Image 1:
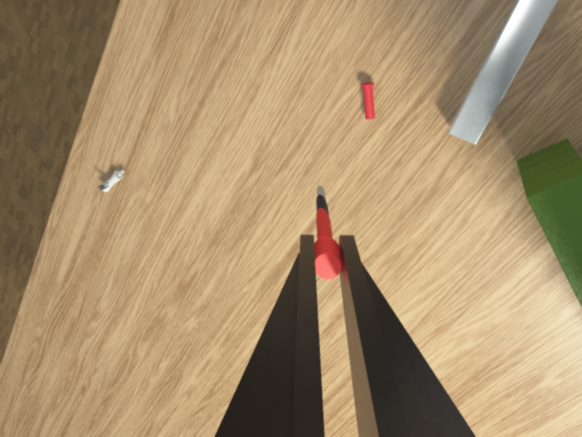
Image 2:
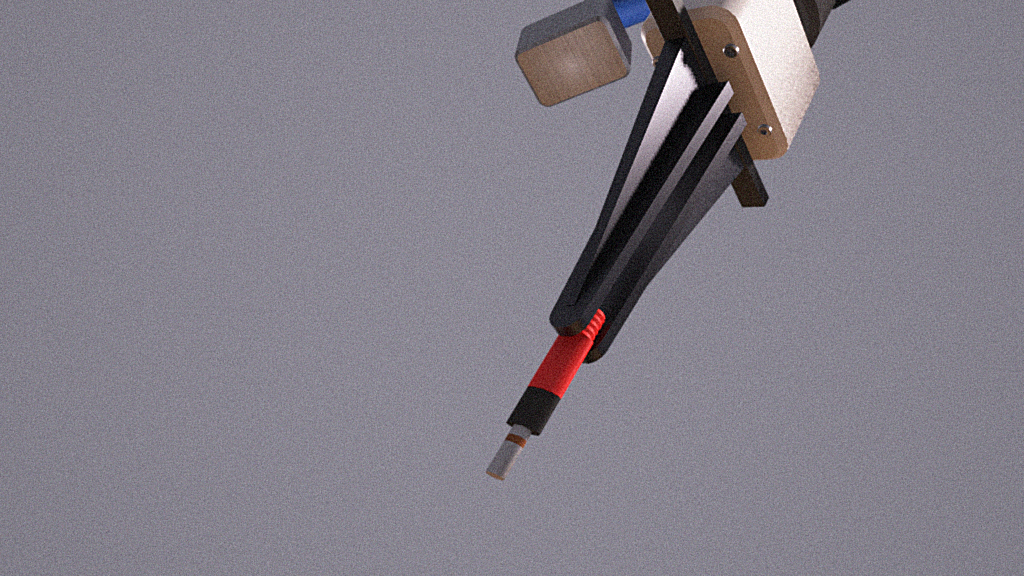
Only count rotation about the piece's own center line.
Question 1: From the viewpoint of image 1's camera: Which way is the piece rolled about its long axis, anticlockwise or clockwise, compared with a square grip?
anticlockwise

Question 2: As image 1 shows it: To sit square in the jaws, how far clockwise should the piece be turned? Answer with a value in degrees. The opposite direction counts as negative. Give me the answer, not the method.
15

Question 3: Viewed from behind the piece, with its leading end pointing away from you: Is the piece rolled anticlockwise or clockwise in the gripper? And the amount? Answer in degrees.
15 degrees anticlockwise

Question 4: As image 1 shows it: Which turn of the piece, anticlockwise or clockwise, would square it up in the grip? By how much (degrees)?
15 degrees clockwise
